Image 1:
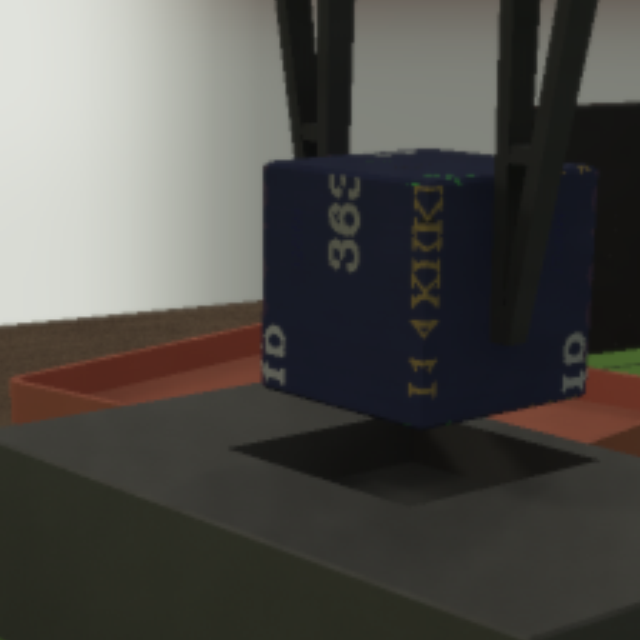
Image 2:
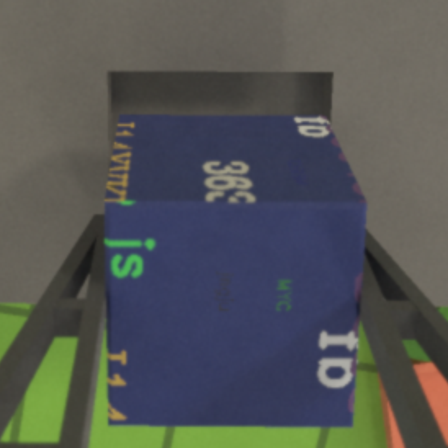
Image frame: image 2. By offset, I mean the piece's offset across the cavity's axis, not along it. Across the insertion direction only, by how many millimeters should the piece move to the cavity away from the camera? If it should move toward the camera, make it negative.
-1.9 mm
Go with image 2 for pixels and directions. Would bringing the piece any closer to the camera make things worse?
No
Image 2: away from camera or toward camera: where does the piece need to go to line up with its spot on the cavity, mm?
toward camera, 1.9 mm
